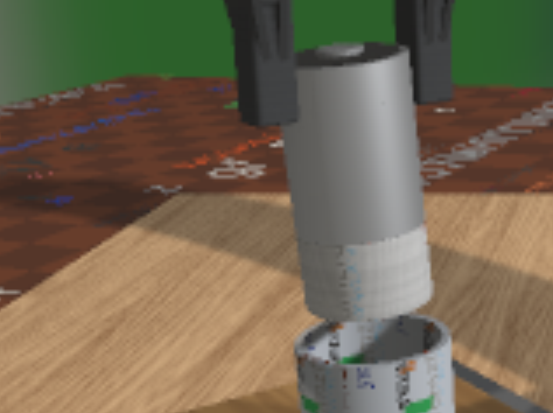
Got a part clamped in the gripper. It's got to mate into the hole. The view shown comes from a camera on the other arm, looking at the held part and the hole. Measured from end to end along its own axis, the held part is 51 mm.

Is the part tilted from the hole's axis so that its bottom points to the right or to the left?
right
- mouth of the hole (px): [372, 337]
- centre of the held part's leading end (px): [369, 299]
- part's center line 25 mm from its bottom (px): [355, 181]
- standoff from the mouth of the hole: 7.4 mm
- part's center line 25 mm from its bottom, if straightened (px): [360, 179]
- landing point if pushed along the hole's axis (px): [371, 333]
